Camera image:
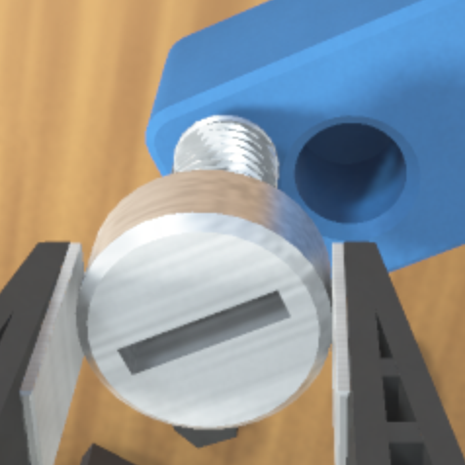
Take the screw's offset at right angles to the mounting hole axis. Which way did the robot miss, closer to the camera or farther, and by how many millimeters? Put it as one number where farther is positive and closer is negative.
-4.0 mm
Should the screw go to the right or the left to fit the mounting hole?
It should go to the right.
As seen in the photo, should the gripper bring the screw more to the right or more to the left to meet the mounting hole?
It should bring it more to the right.
